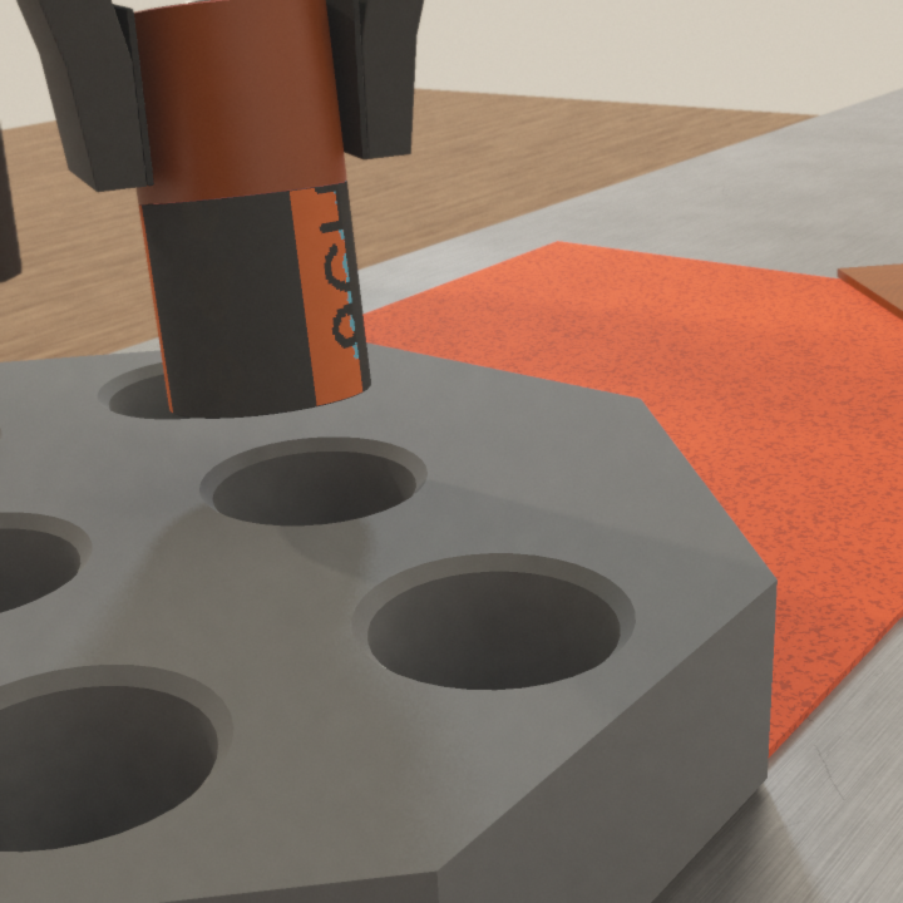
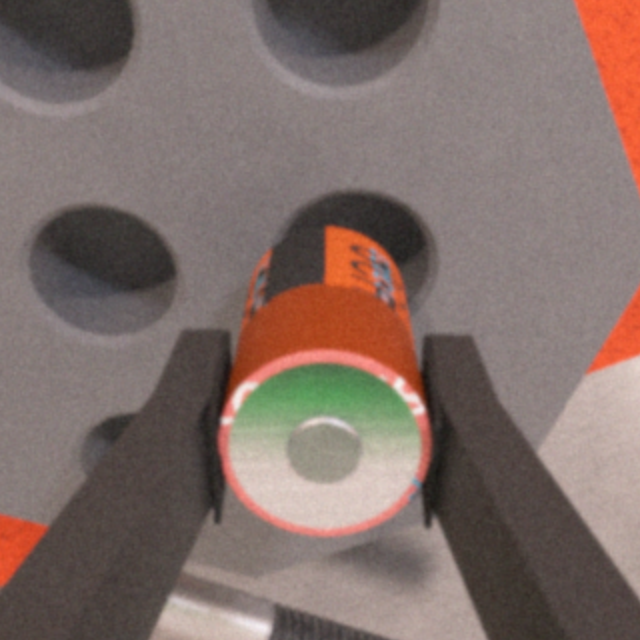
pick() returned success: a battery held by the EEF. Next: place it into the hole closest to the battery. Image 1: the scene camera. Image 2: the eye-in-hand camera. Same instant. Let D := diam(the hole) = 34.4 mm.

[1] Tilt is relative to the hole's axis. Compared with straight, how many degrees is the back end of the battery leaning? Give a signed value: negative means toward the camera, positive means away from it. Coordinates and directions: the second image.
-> -9.5°

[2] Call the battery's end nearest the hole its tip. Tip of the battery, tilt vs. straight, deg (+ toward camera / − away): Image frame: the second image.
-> -9.5°

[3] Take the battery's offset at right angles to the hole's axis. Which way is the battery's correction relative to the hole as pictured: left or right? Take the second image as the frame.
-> Right
